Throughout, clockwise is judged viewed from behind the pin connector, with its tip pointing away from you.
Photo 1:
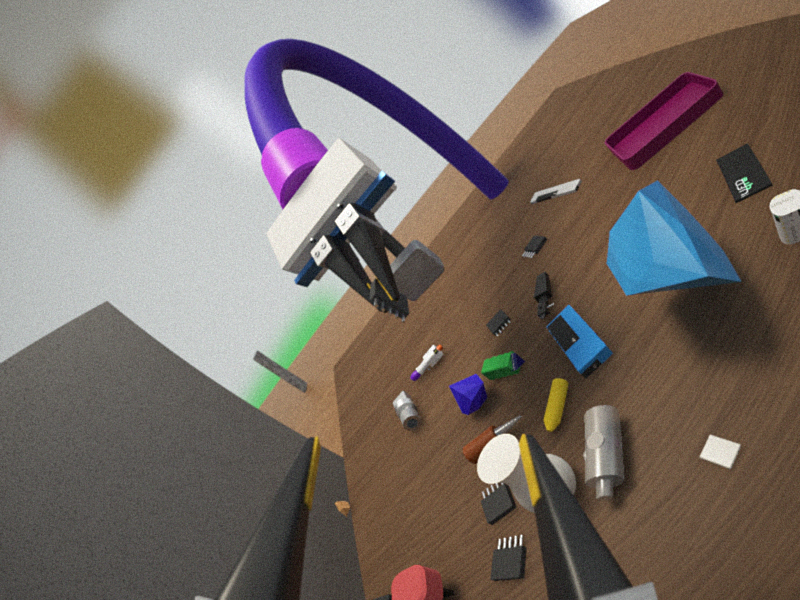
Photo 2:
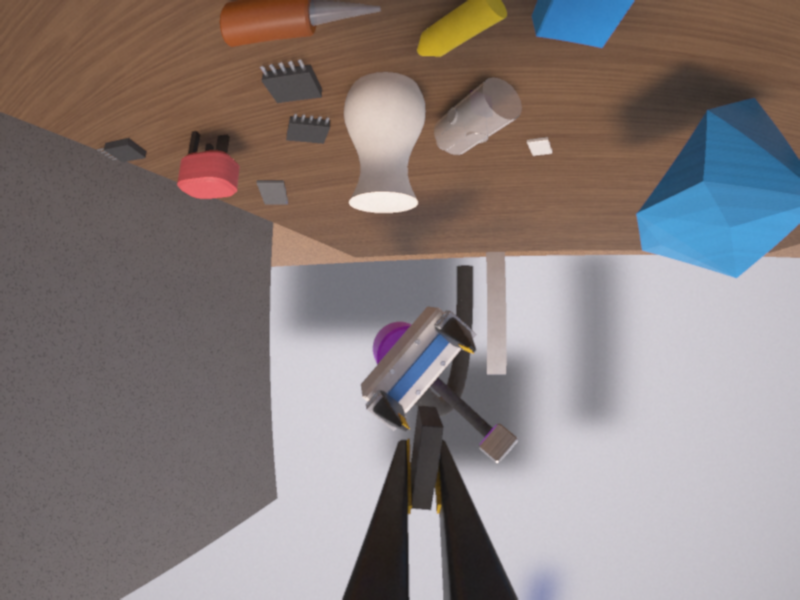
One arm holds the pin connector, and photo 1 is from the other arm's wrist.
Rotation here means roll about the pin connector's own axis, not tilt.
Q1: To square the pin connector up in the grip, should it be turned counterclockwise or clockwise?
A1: Counterclockwise
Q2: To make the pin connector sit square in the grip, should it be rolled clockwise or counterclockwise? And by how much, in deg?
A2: 6° counterclockwise
